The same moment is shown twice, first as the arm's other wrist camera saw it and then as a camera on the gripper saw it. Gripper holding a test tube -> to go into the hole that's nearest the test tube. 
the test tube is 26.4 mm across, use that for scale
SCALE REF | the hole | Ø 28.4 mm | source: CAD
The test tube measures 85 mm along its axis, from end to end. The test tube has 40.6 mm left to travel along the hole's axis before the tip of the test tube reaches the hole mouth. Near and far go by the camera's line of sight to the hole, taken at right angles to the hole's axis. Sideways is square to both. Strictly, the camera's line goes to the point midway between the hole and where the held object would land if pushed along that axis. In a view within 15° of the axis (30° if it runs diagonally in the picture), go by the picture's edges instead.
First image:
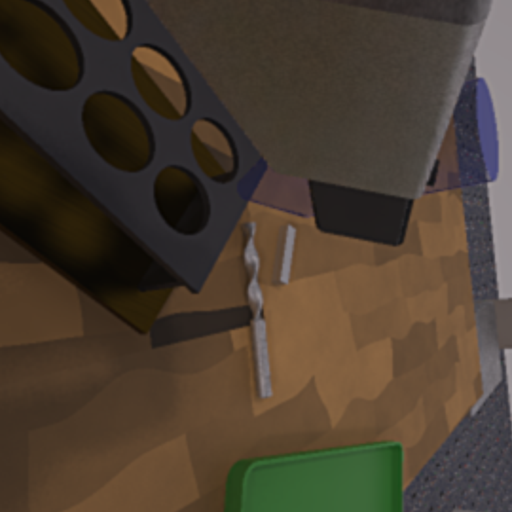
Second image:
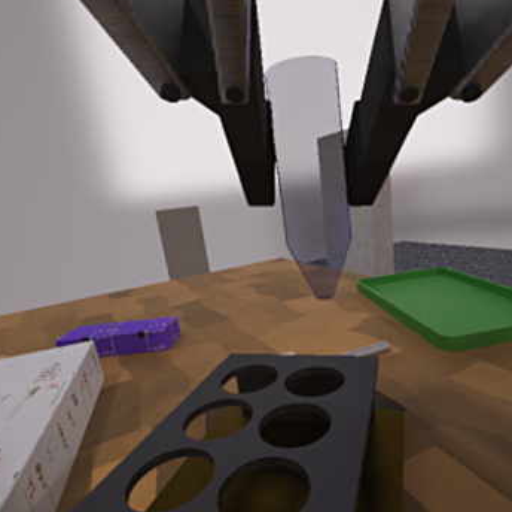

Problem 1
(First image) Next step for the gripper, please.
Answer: Move the test tube 1.9 mm toward the top of the picture and 10.1 mm further from the camera. Then push it straight in.
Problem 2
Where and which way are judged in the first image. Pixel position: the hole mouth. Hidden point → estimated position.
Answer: (183, 200)
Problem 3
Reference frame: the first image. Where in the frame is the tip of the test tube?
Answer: (243, 190)
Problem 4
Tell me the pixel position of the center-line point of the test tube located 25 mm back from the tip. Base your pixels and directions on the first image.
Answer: (302, 175)
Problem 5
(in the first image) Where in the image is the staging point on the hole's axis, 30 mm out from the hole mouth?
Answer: (237, 185)
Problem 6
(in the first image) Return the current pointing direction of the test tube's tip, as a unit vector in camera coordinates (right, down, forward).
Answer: [-0.88, 0.06, 0.46]
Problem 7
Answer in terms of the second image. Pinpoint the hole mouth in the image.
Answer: (314, 380)
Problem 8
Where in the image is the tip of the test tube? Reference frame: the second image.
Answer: (325, 298)
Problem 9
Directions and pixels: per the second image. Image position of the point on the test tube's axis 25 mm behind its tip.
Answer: (318, 238)
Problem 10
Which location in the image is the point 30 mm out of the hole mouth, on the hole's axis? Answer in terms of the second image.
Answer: (307, 319)
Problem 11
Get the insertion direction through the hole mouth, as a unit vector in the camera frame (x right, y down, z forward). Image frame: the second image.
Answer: [0.11, 0.95, 0.28]
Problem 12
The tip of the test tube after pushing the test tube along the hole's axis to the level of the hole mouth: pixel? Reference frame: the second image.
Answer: (333, 385)
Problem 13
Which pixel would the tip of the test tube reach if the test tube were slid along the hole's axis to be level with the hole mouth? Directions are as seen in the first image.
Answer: (166, 210)
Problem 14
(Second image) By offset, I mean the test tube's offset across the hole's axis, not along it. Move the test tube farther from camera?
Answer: Yes
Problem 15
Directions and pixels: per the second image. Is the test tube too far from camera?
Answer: No
